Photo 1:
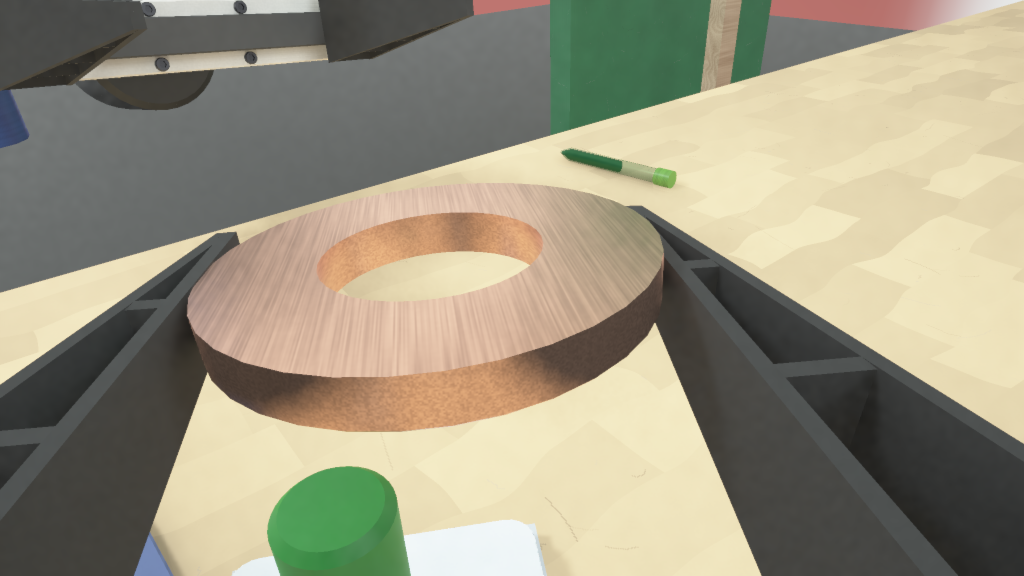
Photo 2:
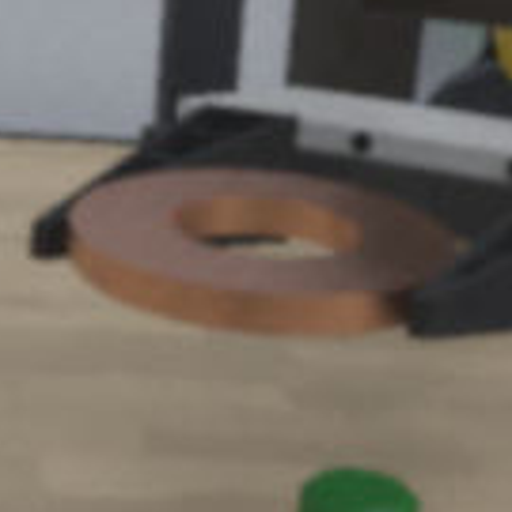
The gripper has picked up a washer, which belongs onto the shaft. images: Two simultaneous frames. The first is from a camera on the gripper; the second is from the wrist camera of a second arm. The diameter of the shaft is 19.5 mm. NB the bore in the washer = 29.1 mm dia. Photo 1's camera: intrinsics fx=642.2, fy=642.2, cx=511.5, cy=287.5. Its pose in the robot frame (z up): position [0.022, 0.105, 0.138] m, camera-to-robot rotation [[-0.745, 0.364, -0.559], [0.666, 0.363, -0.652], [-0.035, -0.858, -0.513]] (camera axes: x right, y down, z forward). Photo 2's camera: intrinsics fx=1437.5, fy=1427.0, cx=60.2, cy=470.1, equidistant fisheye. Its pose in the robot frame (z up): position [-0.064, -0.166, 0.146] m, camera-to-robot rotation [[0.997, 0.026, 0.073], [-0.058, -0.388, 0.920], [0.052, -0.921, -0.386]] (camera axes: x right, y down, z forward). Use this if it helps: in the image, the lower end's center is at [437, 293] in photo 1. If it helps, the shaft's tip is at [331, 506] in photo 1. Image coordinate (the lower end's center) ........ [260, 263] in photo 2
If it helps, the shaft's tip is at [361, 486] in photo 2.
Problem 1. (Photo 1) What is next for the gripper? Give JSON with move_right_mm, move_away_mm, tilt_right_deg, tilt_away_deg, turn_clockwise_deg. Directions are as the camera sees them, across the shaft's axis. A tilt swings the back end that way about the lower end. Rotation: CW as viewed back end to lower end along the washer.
{"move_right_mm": -19.7, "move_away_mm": -0.8, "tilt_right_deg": 1, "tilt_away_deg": -6, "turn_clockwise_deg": 0}
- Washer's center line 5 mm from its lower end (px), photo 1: [432, 259]
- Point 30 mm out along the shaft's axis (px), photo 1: [289, 346]
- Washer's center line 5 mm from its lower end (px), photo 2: [263, 233]
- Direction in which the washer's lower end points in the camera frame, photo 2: [-0.03, 0.88, 0.47]
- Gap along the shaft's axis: 33.4 mm
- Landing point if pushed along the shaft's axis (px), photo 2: [240, 465]
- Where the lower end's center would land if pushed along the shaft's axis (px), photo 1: [457, 471]
